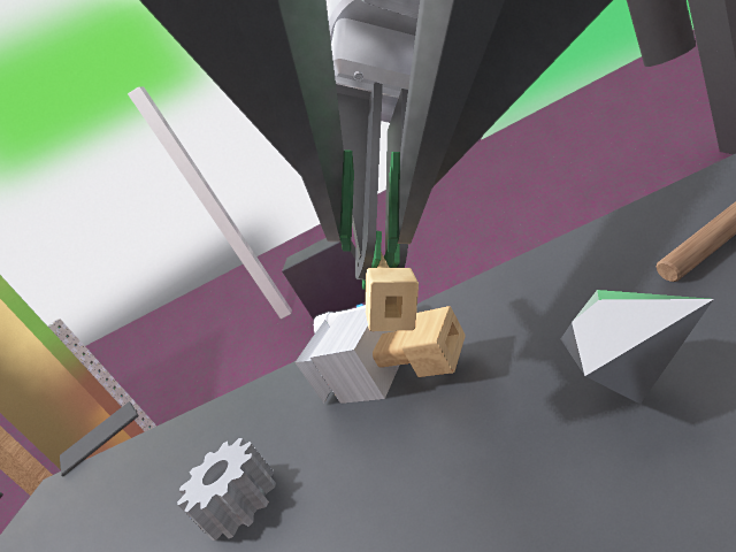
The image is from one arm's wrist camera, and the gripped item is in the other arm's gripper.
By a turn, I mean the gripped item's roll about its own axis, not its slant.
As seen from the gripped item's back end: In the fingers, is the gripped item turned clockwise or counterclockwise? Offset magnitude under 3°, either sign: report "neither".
clockwise
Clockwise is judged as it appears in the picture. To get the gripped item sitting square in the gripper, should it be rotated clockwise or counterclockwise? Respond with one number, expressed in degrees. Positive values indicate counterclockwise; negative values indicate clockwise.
-10
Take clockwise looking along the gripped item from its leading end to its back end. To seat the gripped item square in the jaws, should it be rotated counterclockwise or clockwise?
clockwise
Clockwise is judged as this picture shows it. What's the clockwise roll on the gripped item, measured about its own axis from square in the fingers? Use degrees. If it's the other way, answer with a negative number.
-10
